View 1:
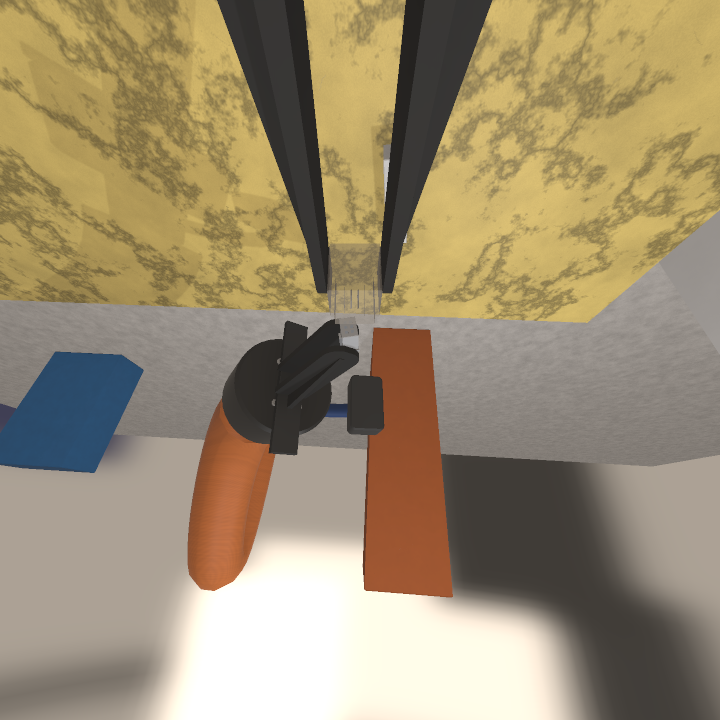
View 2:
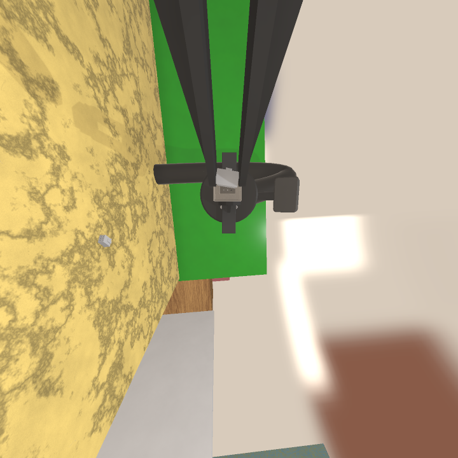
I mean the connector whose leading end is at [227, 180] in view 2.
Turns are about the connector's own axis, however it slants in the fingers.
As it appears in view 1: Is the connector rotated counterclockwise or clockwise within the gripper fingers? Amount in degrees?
counterclockwise, 9°

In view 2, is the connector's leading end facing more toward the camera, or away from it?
away

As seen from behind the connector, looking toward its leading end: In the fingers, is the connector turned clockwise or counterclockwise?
clockwise

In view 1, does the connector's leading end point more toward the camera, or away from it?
toward

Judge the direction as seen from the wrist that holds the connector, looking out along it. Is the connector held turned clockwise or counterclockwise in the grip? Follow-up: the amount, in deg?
clockwise, 9°
